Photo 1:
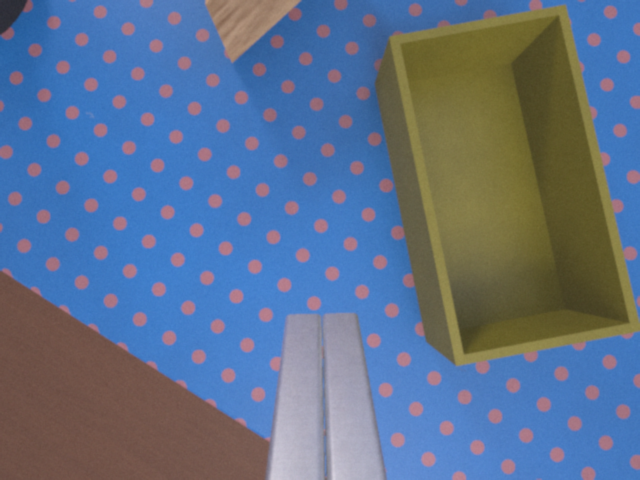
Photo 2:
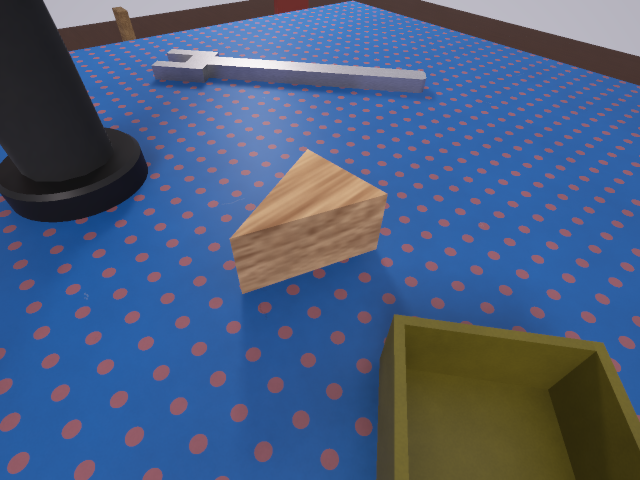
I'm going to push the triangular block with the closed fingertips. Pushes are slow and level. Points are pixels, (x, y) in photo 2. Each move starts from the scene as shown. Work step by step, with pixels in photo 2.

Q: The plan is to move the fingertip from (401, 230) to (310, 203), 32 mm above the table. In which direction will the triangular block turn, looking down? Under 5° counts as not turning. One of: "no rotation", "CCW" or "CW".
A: Center of mass: (311, 219)
Looking along the push, its line passes 1 mm right of the center of mass.
The fingertip meets that side 42° from head-on, so it slides along it, and the force ends up right of the center of mass.
That turns it counterclockwise.
Answer: CCW

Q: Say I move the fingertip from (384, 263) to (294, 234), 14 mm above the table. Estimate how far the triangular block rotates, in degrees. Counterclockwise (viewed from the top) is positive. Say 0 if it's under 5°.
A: Center of mass: (311, 219)
Looking along the push, its line passes 9 mm left of the center of mass.
Pushing on the left turns it clockwise.
Answer: -14

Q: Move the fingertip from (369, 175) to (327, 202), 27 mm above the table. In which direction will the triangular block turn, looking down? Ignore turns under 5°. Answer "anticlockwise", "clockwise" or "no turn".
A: Center of mass: (311, 219)
The line of the push goes through the center of mass.
That leaves almost no lever to turn it.
Answer: no turn

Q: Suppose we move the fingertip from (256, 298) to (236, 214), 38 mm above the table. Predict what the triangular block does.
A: Center of mass: (311, 219)
Looking along the push, its line passes 41 mm left of the center of mass.
Pushing on the left turns it clockwise.
Answer: It slides, and turns clockwise by about 30° (seen from above).
